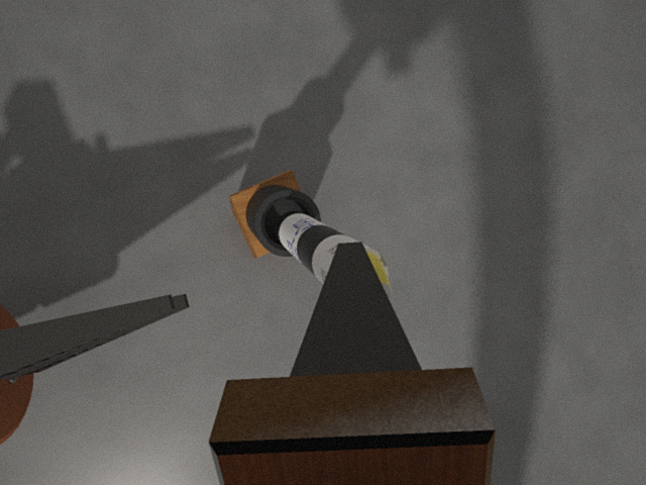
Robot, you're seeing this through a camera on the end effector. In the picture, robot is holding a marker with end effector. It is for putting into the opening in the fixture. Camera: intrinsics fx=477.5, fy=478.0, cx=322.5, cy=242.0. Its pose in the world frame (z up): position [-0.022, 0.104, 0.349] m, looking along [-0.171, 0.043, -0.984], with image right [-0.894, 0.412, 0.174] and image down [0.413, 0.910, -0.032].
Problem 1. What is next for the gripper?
It's lined up and straight, so push it straight in.

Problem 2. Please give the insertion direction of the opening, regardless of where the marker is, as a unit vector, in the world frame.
[0.00, -0.22, -0.97]

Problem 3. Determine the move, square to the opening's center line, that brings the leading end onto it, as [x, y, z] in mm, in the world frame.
[-0.4, -1.0, 0.2]

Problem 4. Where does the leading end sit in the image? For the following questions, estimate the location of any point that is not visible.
[293, 229]

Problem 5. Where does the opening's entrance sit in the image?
[288, 223]

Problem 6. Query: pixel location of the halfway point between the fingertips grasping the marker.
[352, 279]

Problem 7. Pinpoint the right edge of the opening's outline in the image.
[311, 222]

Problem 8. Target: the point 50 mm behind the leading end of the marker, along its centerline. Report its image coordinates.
[321, 249]

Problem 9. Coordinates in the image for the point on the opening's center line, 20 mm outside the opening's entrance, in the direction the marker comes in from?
[297, 229]

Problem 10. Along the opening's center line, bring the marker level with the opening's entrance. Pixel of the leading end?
[288, 225]
